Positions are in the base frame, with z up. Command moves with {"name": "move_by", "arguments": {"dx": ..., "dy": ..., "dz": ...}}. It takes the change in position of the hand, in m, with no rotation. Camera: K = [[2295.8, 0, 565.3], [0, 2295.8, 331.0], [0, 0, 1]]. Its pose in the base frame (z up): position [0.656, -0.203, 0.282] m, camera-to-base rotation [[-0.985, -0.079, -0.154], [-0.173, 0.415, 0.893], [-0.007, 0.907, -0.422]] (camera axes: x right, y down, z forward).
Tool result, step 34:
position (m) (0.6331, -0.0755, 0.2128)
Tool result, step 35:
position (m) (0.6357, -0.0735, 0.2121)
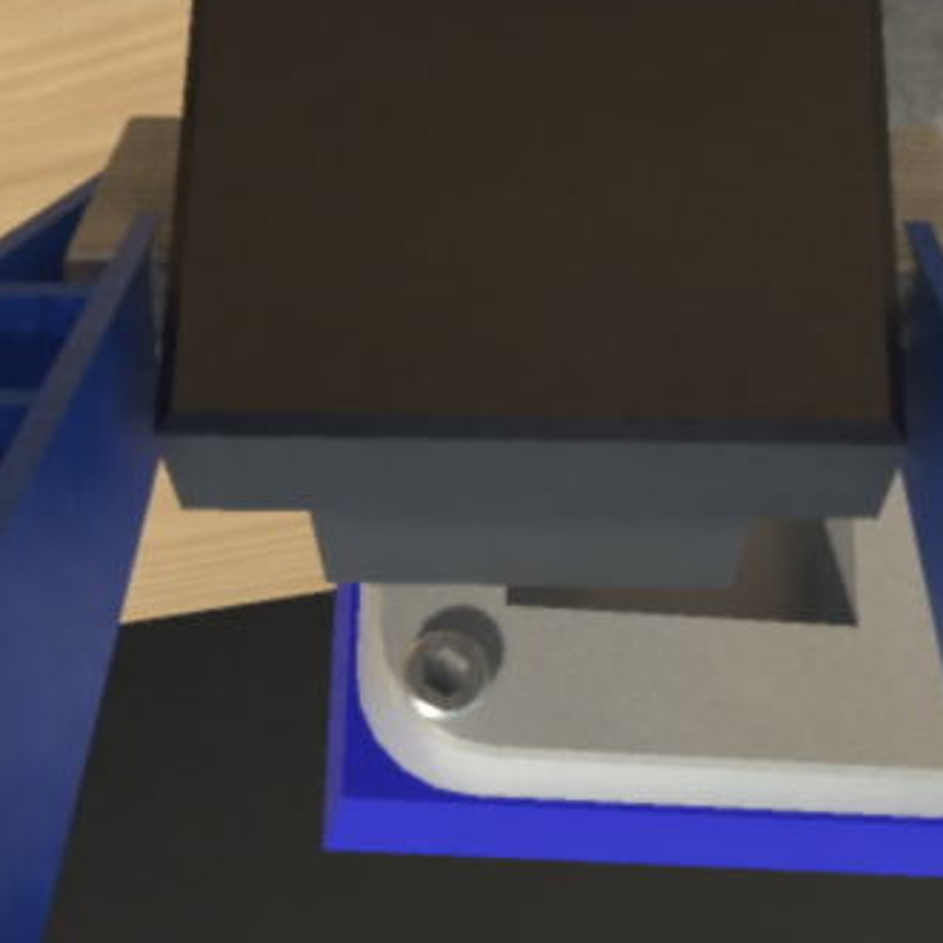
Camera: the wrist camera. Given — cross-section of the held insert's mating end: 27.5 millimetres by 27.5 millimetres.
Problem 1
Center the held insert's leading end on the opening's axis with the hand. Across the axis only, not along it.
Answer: {"name": "move_by", "arguments": {"dx": -0.0150, "dy": 0.0000, "dz": -0.0048}}
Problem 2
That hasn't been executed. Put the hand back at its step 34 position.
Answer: {"name": "move_by", "arguments": {"dx": -0.0026, "dy": -0.0020, "dz": 0.0007}}
